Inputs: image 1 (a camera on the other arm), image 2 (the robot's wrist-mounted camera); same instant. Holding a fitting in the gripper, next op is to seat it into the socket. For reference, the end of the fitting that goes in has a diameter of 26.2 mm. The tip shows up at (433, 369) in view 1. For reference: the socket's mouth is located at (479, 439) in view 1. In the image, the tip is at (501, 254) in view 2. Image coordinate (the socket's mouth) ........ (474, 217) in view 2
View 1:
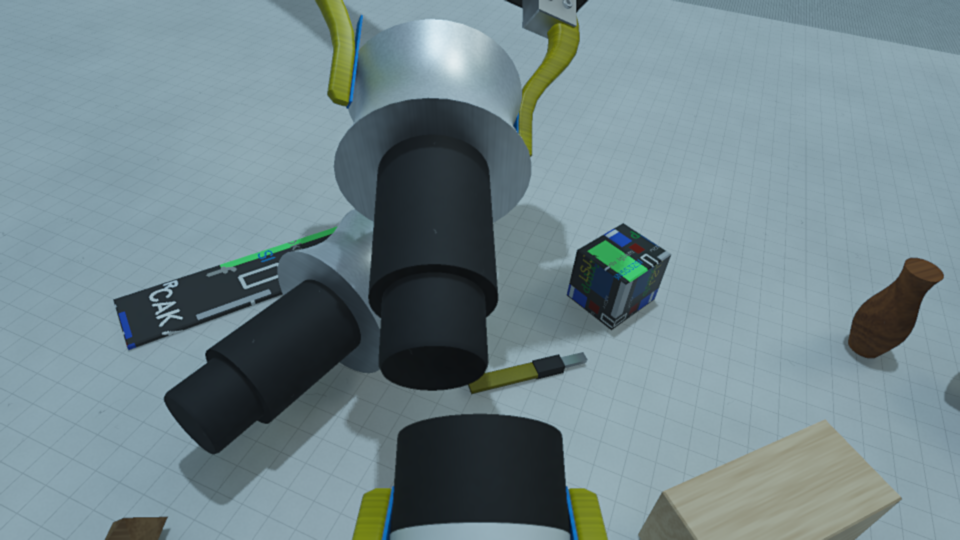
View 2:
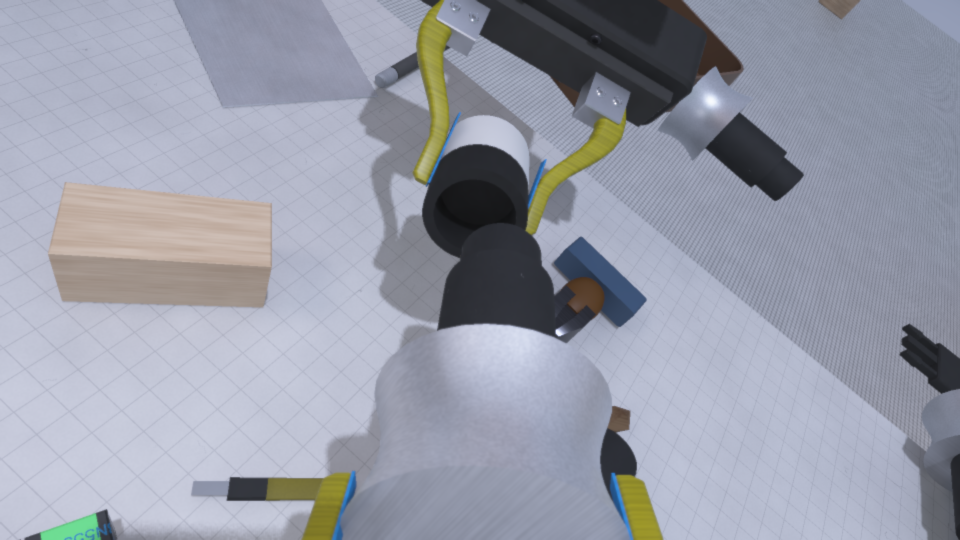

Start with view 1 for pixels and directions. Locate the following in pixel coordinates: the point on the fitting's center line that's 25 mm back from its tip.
(433, 281)
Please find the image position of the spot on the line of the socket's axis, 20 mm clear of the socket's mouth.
(479, 356)
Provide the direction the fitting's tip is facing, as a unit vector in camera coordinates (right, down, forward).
[0.04, 0.82, -0.56]
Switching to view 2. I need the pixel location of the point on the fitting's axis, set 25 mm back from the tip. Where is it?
(498, 306)
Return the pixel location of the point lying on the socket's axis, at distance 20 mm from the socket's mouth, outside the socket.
(469, 248)
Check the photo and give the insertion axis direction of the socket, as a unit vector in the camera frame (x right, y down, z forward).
[0.08, -0.57, 0.82]
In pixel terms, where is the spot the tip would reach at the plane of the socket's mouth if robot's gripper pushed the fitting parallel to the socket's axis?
(503, 228)
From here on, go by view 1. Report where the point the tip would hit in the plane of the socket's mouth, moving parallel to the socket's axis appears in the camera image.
(430, 438)
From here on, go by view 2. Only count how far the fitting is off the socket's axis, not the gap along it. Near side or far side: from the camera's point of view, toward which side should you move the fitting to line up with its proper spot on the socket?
Near side
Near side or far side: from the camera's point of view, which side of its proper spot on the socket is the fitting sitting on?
Far side
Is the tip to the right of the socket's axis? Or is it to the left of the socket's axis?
right
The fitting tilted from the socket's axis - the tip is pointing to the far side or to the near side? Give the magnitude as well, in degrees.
3.9° to the near side
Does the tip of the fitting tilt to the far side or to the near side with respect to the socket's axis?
near side
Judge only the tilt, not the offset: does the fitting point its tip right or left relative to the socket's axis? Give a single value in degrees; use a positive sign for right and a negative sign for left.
-1.1
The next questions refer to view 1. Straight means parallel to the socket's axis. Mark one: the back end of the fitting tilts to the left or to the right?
left
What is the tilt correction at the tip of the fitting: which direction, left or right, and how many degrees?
Left, 2.4°
